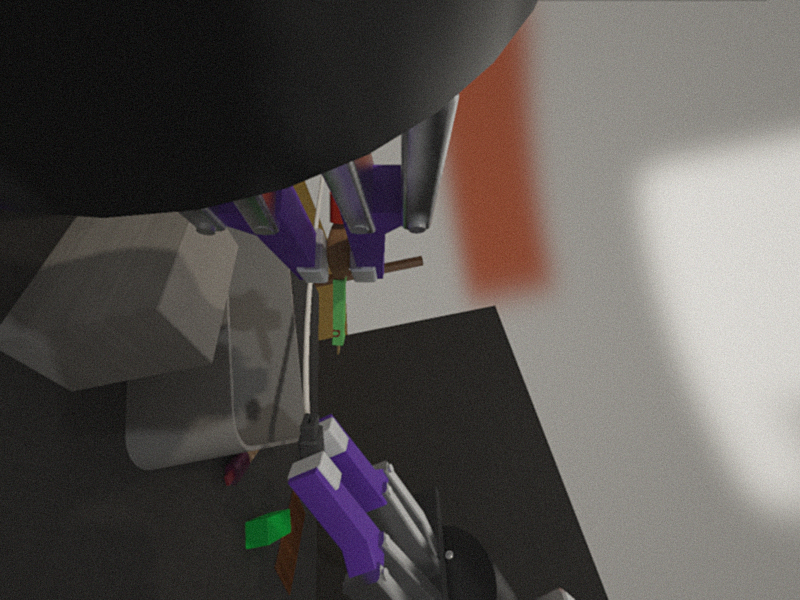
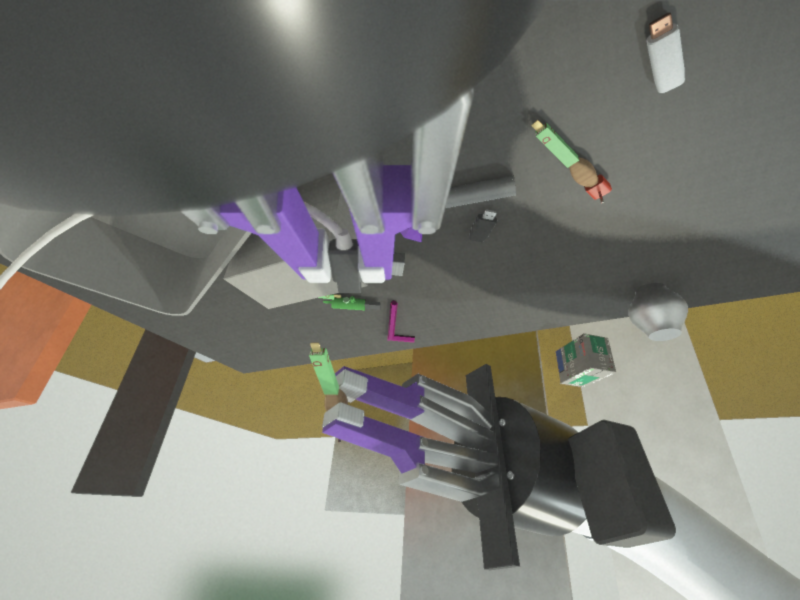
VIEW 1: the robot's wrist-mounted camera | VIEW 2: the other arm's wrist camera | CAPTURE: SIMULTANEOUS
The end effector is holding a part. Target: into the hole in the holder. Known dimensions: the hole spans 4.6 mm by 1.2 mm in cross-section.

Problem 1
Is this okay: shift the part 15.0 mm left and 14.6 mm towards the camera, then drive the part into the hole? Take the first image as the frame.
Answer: No. Swing the part's back end 3° left and 6° away from the camera, pivoting on its tip. Then make that move, and push it straight in.
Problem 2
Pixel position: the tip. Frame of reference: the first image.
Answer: (338, 351)
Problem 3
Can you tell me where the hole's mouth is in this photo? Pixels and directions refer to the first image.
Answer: (309, 419)
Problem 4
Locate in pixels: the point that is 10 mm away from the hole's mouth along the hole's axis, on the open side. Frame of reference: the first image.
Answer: (307, 401)
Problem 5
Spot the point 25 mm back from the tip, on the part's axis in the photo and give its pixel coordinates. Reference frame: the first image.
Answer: (339, 304)
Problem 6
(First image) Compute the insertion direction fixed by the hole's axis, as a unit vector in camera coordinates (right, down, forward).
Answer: [-0.02, 0.92, 0.39]
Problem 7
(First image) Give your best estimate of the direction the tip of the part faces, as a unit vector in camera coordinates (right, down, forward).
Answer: [-0.09, 0.88, 0.47]
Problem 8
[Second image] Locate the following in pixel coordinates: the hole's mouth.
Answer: (350, 288)
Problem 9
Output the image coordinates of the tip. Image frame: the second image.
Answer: (314, 343)
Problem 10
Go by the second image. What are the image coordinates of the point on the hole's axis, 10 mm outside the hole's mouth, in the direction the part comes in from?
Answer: (352, 304)
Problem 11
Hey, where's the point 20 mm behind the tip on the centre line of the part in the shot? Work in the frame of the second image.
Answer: (324, 369)
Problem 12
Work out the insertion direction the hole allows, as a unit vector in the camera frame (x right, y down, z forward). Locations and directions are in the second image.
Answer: [0.00, -0.69, -0.73]
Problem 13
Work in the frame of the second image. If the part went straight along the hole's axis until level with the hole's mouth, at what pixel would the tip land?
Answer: (304, 307)
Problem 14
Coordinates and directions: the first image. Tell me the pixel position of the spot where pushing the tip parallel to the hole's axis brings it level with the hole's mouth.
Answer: (340, 395)
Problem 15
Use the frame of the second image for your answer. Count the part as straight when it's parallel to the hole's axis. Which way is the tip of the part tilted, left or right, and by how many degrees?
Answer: Left, 4 degrees
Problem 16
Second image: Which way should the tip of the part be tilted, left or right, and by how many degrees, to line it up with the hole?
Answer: Right, 4 degrees
